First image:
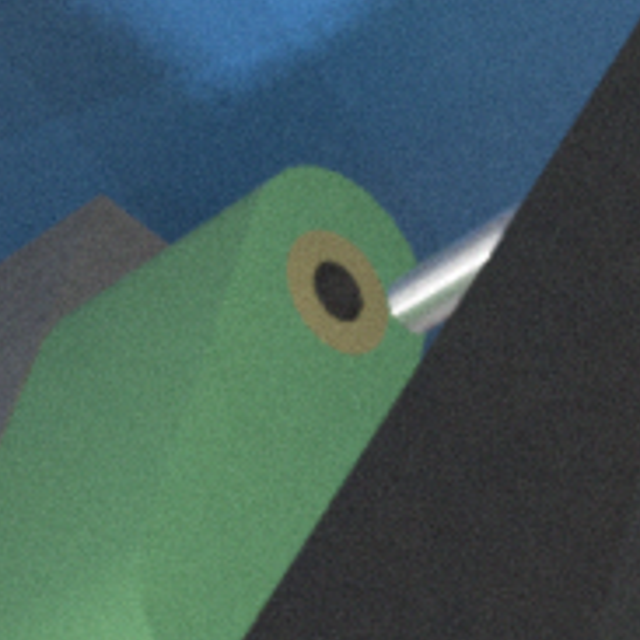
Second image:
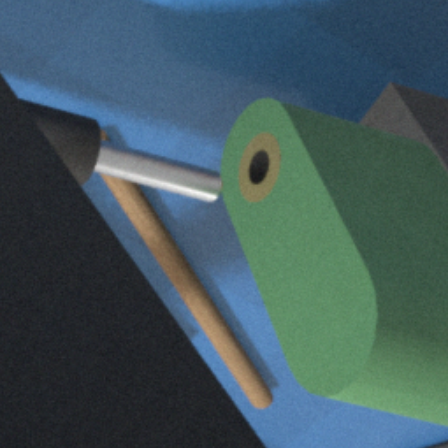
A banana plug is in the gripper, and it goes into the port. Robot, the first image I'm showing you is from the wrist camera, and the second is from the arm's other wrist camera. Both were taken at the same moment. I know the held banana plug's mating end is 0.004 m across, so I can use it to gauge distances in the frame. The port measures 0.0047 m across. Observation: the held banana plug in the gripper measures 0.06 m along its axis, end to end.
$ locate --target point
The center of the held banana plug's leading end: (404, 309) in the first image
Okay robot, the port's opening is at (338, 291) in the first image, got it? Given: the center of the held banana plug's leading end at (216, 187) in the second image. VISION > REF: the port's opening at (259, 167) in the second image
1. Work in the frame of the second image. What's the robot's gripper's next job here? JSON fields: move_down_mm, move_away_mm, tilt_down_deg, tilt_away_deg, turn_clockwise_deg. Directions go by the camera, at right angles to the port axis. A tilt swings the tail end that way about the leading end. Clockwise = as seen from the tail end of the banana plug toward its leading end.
{"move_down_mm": -3.9, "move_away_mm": 5.3, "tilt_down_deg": 0, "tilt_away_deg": 0, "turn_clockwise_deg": 0}
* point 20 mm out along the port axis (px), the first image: (549, 157)
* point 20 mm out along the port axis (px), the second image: (121, 129)
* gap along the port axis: 8.2 mm
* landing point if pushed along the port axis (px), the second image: (274, 203)
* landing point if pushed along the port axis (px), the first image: (317, 363)
